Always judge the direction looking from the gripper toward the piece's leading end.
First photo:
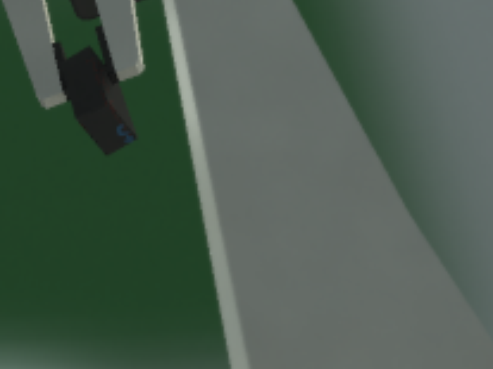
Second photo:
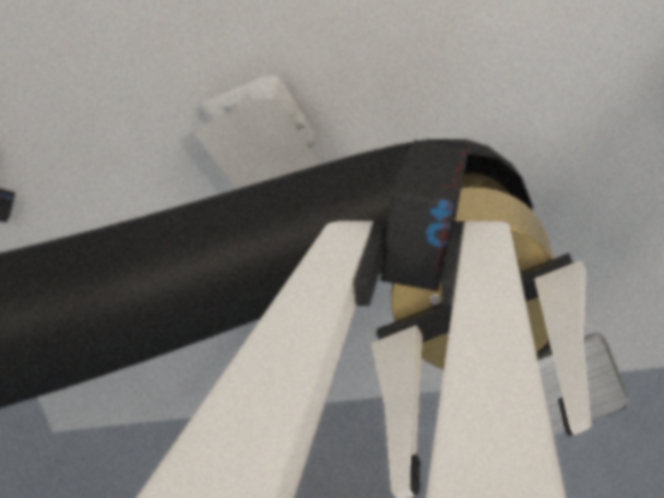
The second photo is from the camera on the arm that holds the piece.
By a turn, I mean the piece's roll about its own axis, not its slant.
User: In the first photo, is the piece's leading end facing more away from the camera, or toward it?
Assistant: Toward
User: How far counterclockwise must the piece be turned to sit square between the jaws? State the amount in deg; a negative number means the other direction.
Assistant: 11
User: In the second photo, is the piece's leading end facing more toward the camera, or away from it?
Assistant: Away
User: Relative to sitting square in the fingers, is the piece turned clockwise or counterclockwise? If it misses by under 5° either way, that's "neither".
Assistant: Clockwise
